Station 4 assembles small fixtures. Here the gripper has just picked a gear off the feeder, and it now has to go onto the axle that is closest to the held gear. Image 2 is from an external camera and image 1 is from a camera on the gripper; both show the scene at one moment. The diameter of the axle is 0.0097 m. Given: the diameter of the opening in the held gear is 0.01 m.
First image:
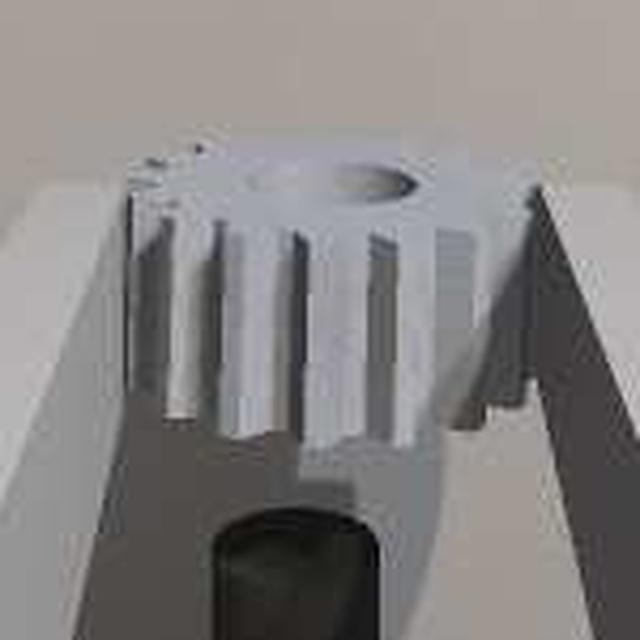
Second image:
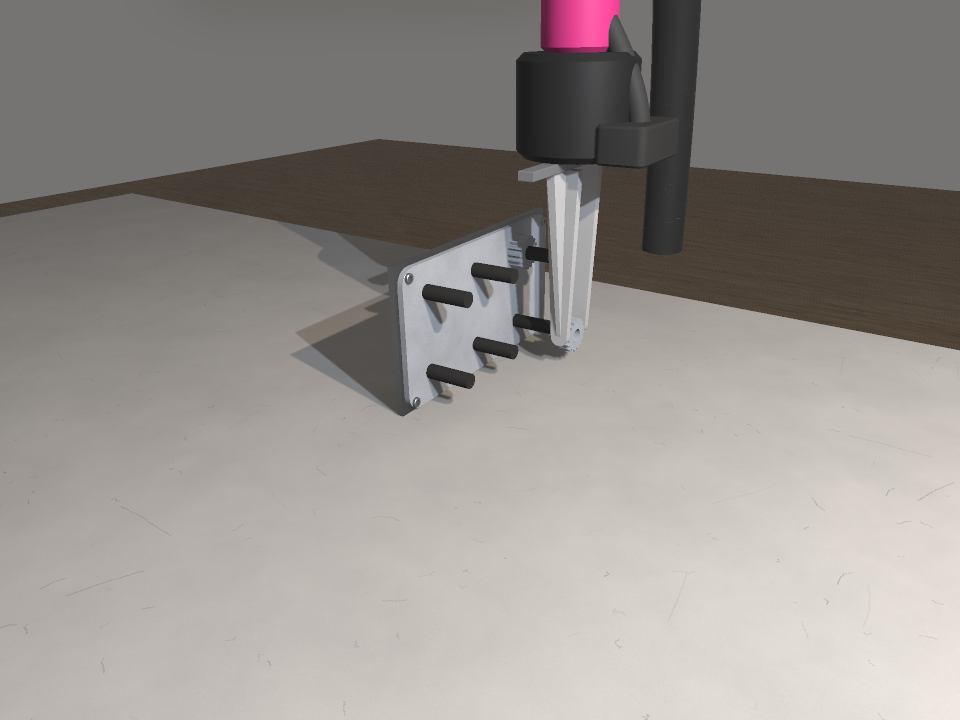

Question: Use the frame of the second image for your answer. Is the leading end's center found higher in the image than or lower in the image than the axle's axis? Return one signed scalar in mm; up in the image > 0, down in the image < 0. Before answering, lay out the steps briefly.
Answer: Leading end at (563, 332), axle at (552, 327)
Gap along the axis ≈ 10.0 mm
Pushed straight on, it lands at (550, 329)
Its miss has a component of 2.2 px down in the image
Scale that way ≈ 1.39 px/mm
Offset = 2.2 / 1.39 = 1.6 mm
Answer: -1.6
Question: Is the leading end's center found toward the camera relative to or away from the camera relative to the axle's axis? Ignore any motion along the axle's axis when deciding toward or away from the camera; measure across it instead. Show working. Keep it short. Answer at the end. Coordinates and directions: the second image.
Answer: The second image: leading end at (563, 332), axle at (552, 327)
The first image: leading end at (327, 366), axle at (295, 545)
Let g be the gap along the axis, d the offset away from the second image's camera, and s the offset downward in the second image
s ≈ 1.6 mm
In the second image it looks 8.4 mm out along the axis: 0.9 g + 0.43 d = 8.4
In the first image it looks 1.8 mm across the axis (right is positive): -0.91 d + 0.42 s = 1.8
Solving: g = 9.9 mm, d = -1.2 mm
Answer: toward
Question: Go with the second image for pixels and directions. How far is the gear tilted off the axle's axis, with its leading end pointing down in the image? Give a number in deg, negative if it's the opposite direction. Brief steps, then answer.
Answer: Leading end at (563, 332)
10 mm back along its center line: (575, 335)
If it were straight, that would be at (575, 334)
The difference has a component of 0.6 px down in the image
At about 1.42 px/mm, that's 0.6 / 1.42 = 0.4 mm
Its rear end leans asin(0.4 / 10) = 2° that way, so its leading end points up in the image
Answer: -2
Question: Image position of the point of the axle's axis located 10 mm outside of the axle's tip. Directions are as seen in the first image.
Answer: (295, 372)
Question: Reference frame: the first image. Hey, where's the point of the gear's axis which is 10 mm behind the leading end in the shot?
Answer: (332, 193)
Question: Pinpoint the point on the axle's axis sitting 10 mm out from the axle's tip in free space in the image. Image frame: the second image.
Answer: (564, 330)
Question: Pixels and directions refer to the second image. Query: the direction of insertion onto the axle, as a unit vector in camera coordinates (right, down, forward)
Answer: [-0.84, -0.21, 0.50]
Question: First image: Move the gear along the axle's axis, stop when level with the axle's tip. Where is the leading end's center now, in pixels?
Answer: (327, 538)
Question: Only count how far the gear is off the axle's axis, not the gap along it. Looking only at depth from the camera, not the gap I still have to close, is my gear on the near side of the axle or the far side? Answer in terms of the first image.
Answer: It's on the far side.
